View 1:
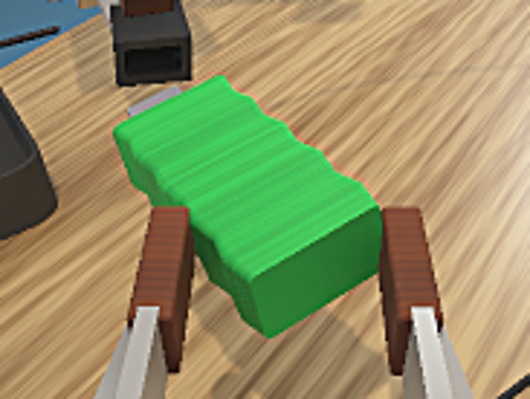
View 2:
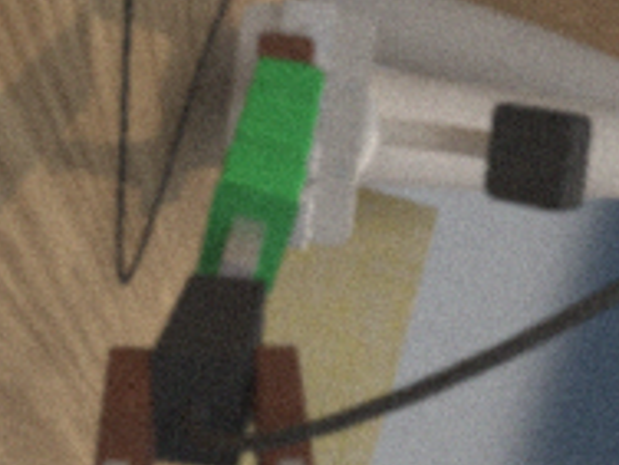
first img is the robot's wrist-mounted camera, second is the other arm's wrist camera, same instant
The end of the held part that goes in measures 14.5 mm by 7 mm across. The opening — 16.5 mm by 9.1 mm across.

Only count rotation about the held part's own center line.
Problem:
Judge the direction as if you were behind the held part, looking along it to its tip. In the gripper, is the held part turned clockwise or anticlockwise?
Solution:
Anticlockwise
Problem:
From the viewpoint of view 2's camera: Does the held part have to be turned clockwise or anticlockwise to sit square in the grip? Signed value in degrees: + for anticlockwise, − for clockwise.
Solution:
10.6
